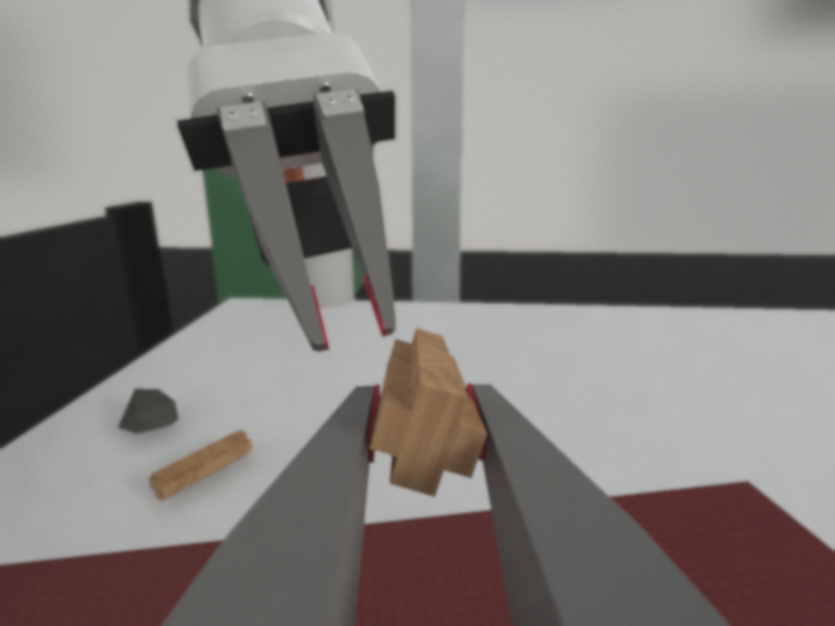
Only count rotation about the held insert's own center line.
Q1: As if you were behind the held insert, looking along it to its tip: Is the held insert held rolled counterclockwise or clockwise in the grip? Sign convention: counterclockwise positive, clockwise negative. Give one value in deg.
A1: -17.8
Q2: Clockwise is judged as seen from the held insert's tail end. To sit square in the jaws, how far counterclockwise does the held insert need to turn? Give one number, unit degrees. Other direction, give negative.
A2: +17.8
